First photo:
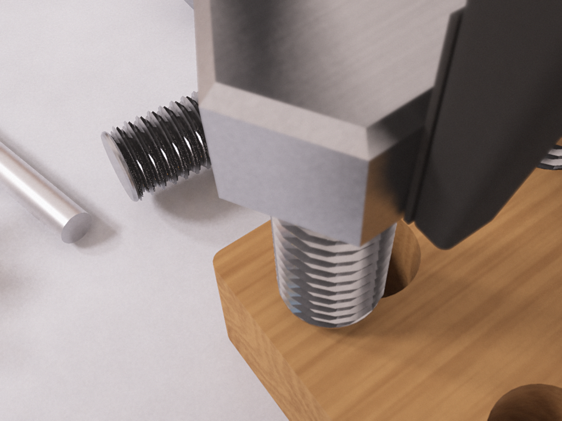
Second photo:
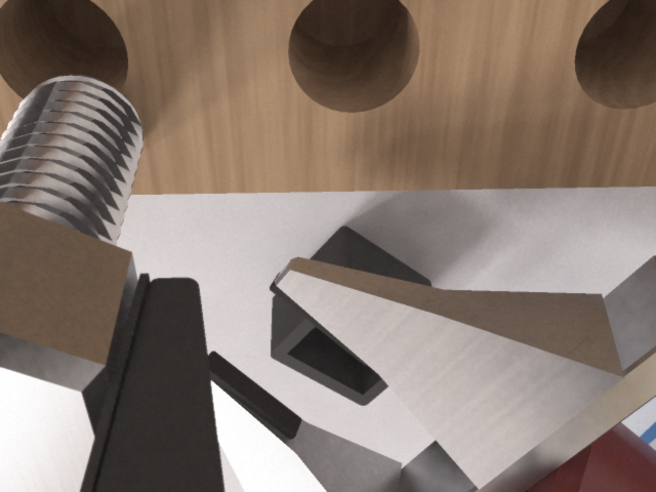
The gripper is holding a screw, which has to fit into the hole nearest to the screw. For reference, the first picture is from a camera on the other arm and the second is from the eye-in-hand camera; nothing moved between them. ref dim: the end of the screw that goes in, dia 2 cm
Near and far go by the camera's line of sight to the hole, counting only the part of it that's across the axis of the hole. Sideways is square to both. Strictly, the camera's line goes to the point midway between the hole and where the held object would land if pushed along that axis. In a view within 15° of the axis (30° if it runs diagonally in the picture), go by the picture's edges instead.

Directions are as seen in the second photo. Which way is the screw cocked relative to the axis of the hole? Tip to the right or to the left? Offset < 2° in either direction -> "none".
left
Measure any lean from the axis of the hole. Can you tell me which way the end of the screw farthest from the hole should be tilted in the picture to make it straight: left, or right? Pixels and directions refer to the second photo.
Left
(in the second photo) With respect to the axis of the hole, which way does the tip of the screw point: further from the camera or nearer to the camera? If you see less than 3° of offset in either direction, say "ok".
ok
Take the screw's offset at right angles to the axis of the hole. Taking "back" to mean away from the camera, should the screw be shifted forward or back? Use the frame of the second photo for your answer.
forward
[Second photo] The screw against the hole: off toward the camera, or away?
away
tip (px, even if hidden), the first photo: (330, 281)
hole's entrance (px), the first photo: (366, 251)
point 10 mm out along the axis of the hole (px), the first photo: (371, 222)
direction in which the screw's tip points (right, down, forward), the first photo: [0.04, 0.54, 0.84]
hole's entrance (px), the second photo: (60, 54)
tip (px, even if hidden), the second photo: (83, 127)
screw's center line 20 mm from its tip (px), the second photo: (55, 197)
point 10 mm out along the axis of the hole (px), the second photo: (42, 80)
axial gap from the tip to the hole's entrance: 3 mm
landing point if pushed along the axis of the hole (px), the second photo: (88, 118)
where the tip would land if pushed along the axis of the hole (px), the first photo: (330, 289)
